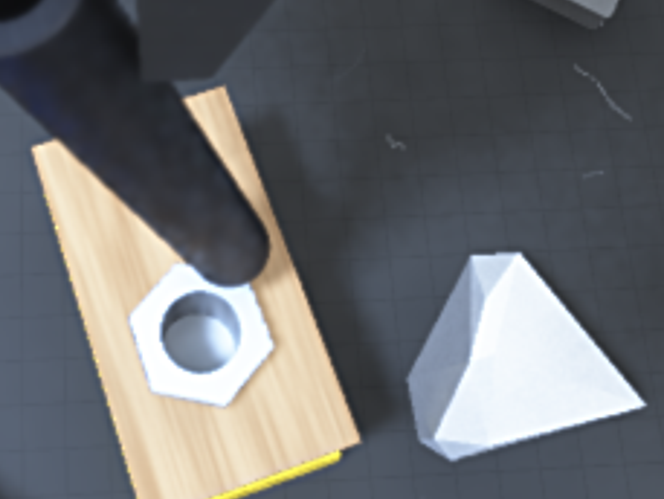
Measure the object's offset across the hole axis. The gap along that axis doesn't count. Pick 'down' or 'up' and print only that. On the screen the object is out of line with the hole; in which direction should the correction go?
down
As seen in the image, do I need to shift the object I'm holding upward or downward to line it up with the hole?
downward
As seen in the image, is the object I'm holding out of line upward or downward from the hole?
upward
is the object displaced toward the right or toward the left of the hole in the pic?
toward the right
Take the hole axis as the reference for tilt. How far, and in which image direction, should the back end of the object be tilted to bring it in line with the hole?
13° to the right
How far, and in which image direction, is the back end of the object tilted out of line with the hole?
13° to the left
